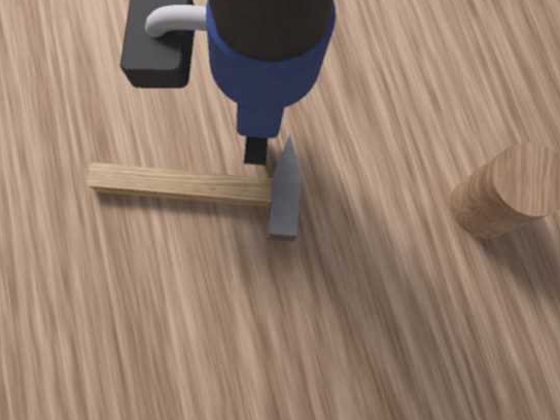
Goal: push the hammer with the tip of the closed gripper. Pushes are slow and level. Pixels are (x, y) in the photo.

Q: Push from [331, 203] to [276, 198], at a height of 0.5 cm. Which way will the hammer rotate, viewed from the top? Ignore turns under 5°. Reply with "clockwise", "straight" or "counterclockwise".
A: straight
